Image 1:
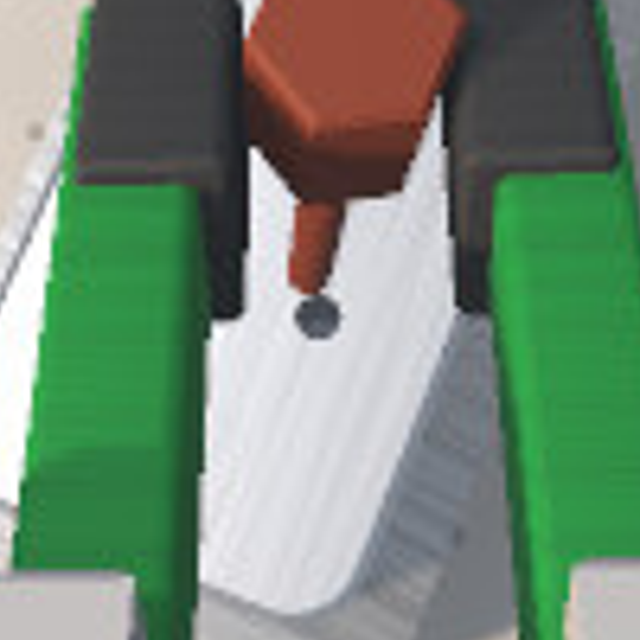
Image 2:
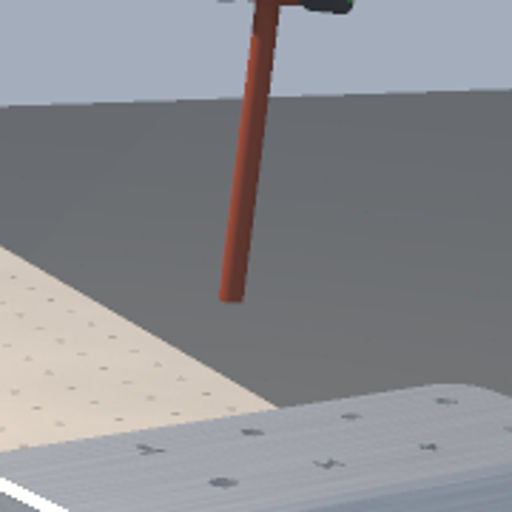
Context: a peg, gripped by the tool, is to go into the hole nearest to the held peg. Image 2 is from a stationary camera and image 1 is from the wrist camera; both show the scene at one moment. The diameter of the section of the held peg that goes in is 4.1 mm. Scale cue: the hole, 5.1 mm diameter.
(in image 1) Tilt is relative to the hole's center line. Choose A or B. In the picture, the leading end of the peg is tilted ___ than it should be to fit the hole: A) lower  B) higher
A
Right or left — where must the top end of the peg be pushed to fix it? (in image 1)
It must be pushed to the left.
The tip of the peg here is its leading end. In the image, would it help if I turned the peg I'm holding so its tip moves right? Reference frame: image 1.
Yes
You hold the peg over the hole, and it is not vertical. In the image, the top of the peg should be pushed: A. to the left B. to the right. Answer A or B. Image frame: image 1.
A
